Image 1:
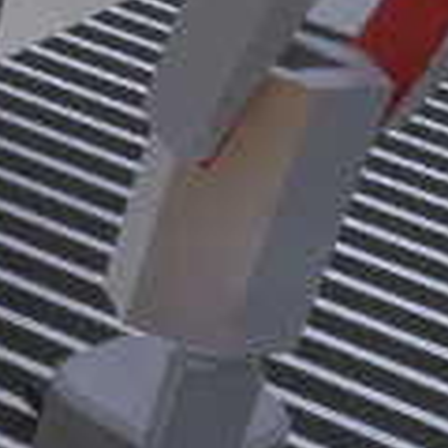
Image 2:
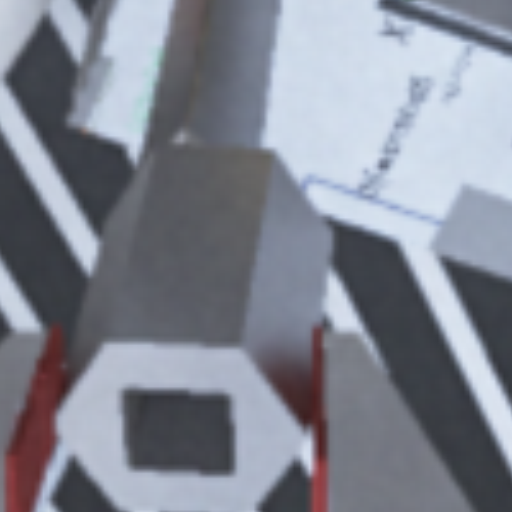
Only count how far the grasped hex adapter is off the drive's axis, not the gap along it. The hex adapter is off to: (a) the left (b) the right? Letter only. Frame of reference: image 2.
b
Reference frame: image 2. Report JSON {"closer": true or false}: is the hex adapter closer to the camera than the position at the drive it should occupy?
{"closer": false}
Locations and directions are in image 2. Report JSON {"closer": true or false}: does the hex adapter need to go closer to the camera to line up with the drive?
{"closer": true}
